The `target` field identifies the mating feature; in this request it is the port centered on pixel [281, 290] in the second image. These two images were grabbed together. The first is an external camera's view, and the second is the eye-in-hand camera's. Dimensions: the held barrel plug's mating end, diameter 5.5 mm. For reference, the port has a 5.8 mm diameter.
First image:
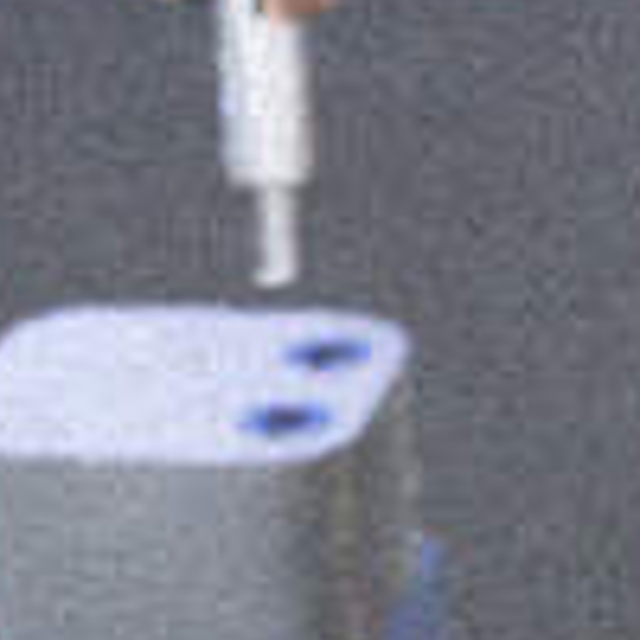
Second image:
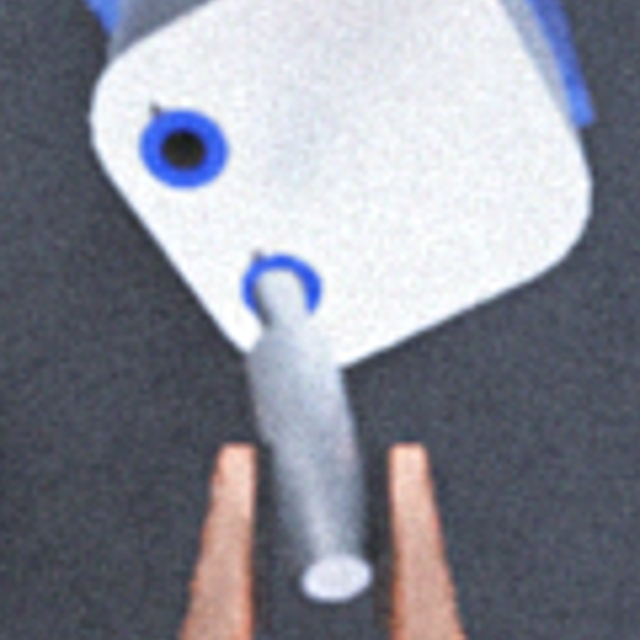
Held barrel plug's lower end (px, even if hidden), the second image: (274, 284)
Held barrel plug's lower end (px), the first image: (278, 280)
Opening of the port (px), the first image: (327, 353)

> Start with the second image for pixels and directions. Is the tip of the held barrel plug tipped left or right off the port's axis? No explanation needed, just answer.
Left

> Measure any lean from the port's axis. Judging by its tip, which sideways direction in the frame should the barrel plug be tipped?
Right

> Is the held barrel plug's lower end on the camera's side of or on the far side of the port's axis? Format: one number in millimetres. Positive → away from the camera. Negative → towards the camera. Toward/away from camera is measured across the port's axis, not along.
-8

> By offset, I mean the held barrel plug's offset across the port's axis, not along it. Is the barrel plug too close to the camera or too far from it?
Too close
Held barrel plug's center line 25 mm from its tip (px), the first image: (263, 50)
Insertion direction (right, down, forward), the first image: [0.02, 0.89, 0.46]
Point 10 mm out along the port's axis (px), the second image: (279, 337)
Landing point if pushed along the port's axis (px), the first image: (284, 373)
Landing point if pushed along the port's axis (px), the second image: (276, 233)
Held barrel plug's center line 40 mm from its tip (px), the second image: (334, 565)

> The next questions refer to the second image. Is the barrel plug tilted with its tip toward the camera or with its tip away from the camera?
It's tilted 9° with its tip toward the camera.

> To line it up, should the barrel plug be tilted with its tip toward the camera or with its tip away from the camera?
Tilt it 9° with its tip away from the camera.
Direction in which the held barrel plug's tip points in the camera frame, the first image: [0.04, 0.97, 0.24]
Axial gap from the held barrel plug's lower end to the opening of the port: 11 mm
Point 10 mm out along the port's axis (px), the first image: (322, 268)
